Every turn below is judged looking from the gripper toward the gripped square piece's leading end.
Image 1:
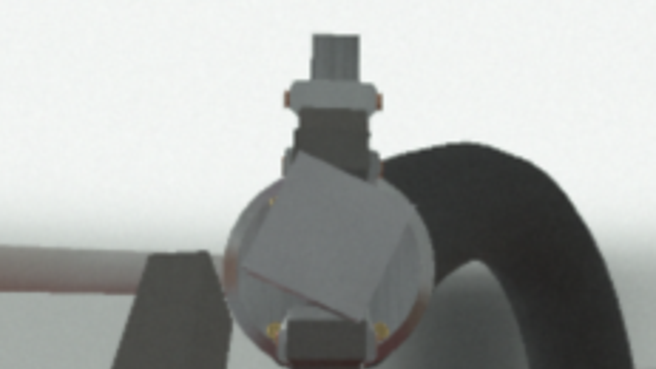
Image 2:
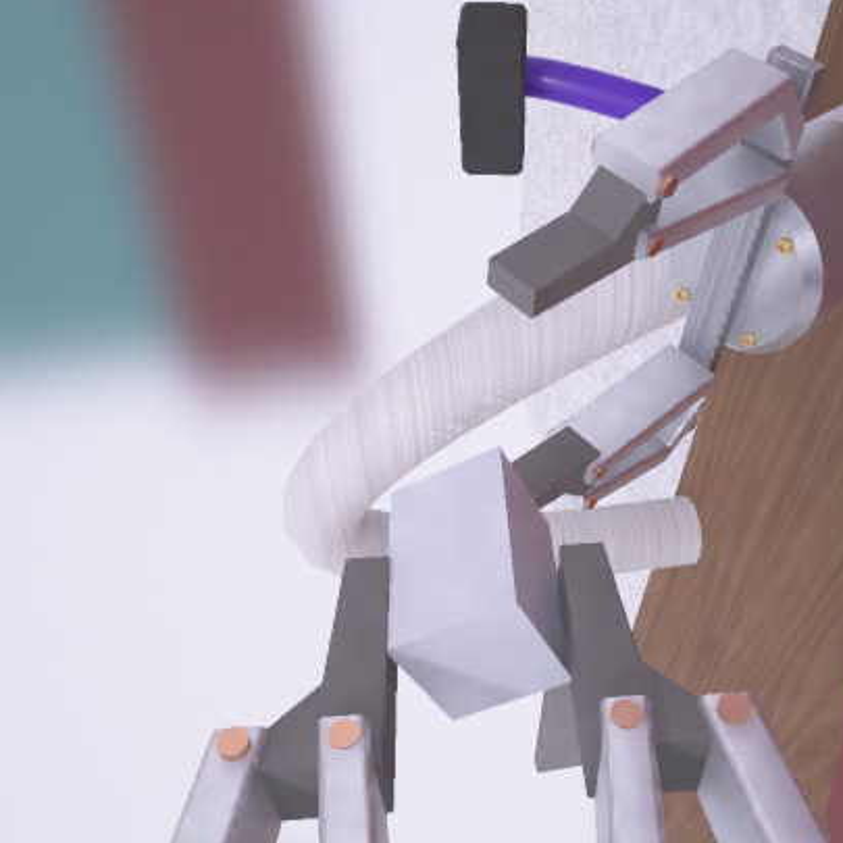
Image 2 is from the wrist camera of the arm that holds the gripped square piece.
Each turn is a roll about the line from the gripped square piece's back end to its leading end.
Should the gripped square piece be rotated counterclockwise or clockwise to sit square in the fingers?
clockwise
